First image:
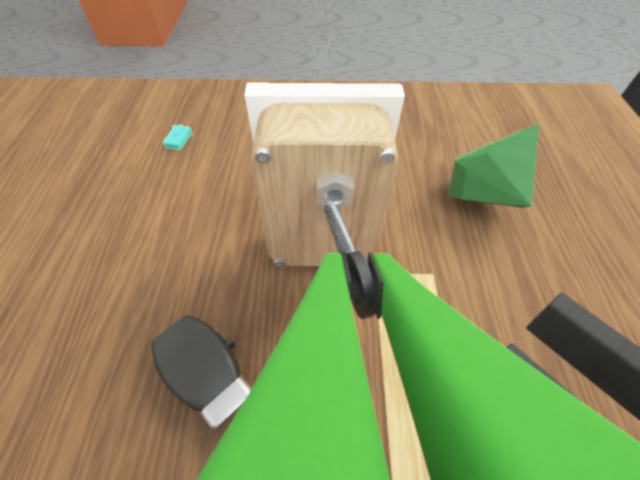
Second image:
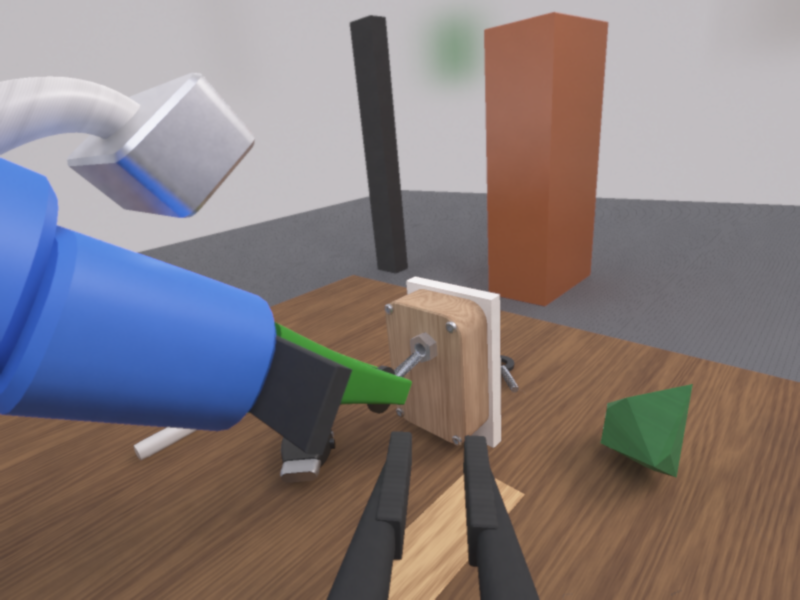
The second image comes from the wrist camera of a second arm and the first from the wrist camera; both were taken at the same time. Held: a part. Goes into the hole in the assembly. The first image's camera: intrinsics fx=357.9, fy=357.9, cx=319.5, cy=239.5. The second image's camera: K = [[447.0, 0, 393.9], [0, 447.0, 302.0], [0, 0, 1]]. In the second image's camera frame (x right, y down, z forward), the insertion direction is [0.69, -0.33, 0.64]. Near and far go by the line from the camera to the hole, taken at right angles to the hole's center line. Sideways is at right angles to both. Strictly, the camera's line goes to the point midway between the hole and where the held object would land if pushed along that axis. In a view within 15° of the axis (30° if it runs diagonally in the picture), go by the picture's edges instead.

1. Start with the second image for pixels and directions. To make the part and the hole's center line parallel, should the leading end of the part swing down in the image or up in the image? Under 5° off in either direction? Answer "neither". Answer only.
Down
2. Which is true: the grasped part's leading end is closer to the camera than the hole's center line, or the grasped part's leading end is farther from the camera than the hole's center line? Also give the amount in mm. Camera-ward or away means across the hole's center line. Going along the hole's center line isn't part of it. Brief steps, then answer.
The second image: leading end at (416,356), hole at (419,349)
The first image: leading end at (330,206), hole at (335,197)
Let g be the gap along the axis, d the offset away from the second image's camera, and s the offset downward in the second image
s ≈ 2.4 mm
In the second image it looks 3.5 mm out along the axis: 0.77 g + 0.64 d = 3.5
In the first image it looks -2.1 mm across the axis (right is positive): -0.82 d + 0.57 s = -2.1
Solving: g = 1.0 mm, d = 4.2 mm
Answer: Farther, 4.2 mm
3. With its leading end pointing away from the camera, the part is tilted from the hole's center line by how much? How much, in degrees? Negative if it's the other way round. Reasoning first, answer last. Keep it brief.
If it were straight, the part would be seen about 51° from end-on
It's seen about 39° from end-on
Its tail end leans 51 - 39 = 12° closer to the camera, so its leading end points farther from the camera
Answer: 12
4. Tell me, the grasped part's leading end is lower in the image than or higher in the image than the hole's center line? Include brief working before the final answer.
Leading end at (416,356), hole at (419,349)
Gap along the axis ≈ 1.1 mm
Pushed straight in, it lands at (418,355)
Its miss has a component of 4.4 px down in the image
Scale that way ≈ 1.84 px/mm
Offset = 4.4 / 1.84 = 2.4 mm
Answer: Lower
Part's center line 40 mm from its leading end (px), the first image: (361,292)
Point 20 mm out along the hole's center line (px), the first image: (336,238)
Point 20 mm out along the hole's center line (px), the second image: (394,365)
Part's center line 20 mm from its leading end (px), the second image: (398,373)
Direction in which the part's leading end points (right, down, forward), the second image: [0.50, -0.33, 0.80]
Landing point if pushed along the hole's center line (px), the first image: (330,204)
